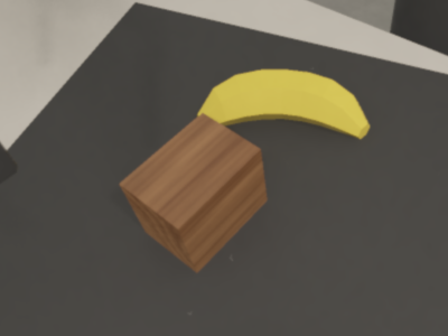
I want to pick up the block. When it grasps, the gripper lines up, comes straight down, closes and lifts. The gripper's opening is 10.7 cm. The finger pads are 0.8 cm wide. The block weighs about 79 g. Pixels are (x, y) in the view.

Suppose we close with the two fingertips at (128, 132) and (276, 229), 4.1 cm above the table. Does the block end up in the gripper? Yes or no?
Yes
